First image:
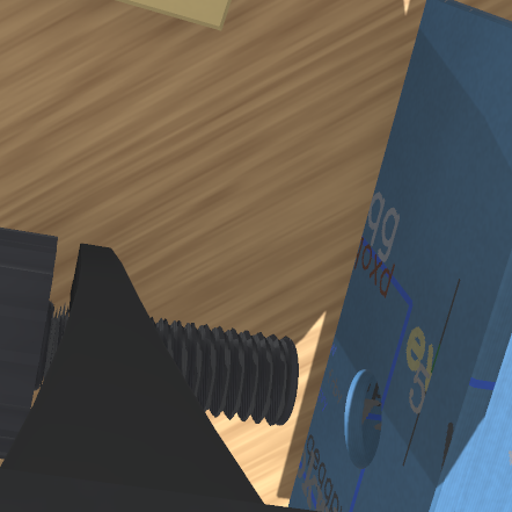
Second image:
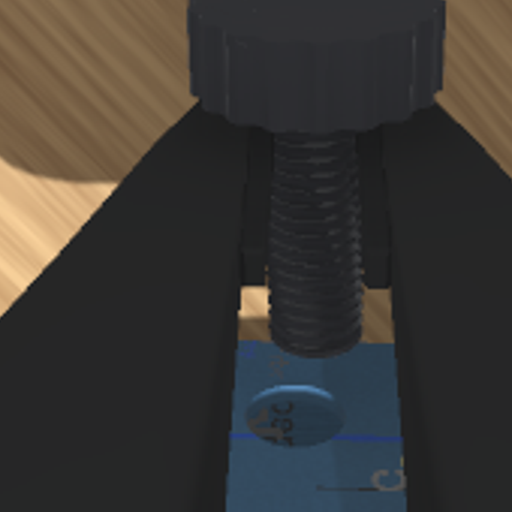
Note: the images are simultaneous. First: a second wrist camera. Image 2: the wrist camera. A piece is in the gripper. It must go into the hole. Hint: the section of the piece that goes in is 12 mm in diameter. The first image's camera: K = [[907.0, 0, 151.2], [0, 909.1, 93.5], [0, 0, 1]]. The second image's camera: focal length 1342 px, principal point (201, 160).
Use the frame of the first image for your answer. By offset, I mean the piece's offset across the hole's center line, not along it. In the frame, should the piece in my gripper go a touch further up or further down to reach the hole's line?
down
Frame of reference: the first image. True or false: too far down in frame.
False
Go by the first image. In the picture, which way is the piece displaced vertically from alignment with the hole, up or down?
Up
